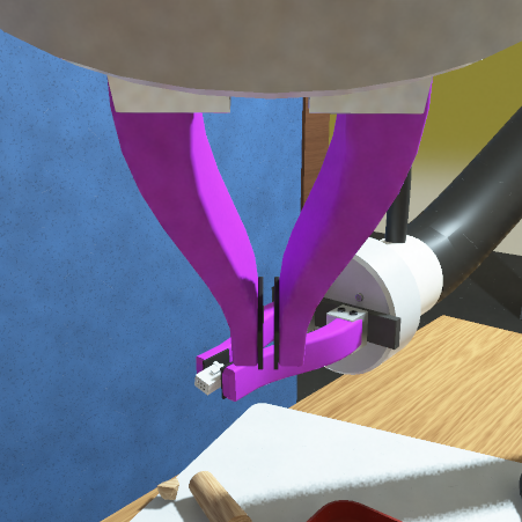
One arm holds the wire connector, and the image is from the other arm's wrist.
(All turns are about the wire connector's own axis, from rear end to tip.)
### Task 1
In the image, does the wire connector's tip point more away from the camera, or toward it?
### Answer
Toward
